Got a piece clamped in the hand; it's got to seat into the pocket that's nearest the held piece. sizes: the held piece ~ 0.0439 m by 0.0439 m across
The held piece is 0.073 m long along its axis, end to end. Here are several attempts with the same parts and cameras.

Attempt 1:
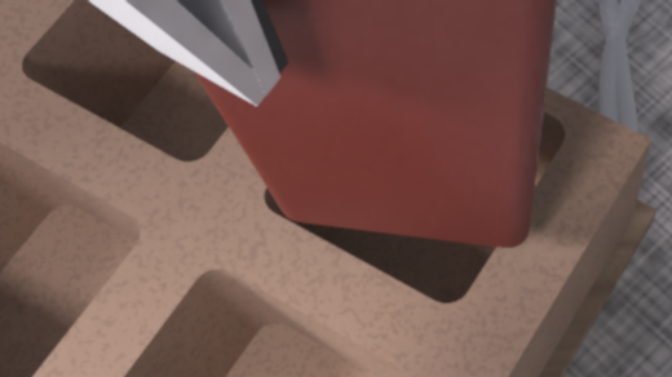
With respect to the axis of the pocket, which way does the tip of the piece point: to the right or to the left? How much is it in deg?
Left, 3 degrees

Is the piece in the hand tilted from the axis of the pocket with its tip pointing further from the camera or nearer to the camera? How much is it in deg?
Further, 3 degrees

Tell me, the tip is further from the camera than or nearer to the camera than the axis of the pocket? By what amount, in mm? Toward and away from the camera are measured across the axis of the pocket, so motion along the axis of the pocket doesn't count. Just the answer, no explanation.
Further, 0.3 mm

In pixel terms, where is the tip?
(421, 124)

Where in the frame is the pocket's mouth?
(417, 163)

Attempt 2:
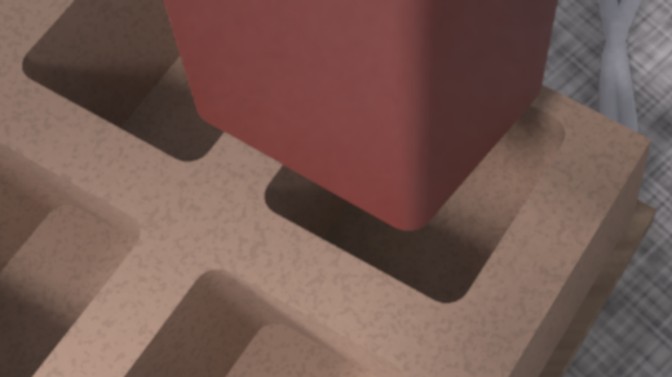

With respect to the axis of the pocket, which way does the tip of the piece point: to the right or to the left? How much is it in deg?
Left, 13 degrees

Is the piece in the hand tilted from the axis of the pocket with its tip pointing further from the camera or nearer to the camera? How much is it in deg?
Nearer, 10 degrees

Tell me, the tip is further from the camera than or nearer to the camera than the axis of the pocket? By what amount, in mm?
Further, 3.0 mm

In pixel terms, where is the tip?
(379, 97)

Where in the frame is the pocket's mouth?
(417, 163)

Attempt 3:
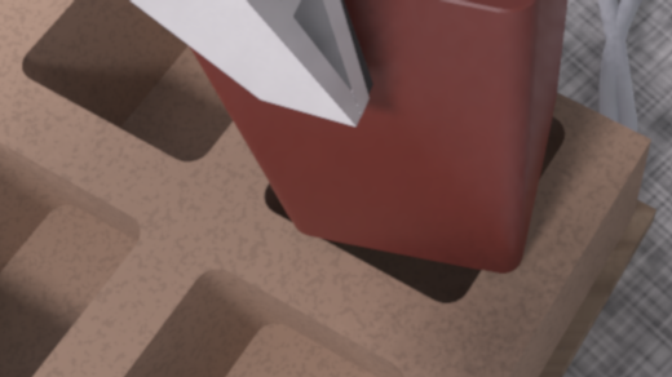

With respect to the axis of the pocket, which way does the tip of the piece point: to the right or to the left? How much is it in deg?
Left, 3 degrees

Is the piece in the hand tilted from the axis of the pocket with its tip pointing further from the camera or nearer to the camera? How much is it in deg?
Further, 1 degree

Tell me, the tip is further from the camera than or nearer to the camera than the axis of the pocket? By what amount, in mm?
Further, 0.5 mm

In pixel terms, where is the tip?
(430, 153)

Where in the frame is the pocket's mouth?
(417, 163)
